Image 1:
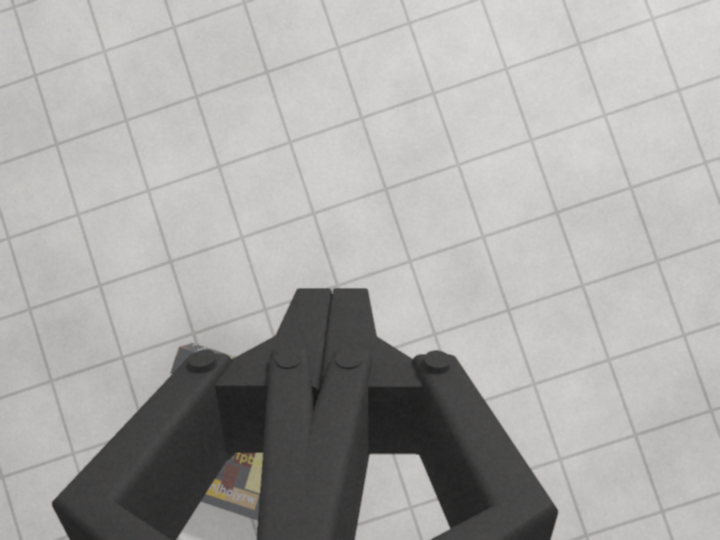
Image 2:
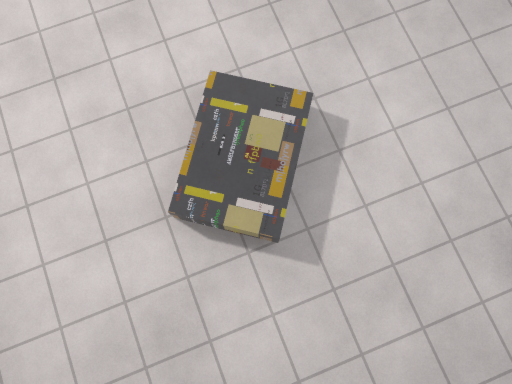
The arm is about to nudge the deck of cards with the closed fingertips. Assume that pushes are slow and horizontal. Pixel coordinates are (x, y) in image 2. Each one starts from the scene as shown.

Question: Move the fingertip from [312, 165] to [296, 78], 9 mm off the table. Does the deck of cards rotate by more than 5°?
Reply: Yes.

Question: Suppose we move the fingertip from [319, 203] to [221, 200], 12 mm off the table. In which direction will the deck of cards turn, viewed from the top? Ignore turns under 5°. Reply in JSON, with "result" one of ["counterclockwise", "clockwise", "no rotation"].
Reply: {"result": "clockwise"}
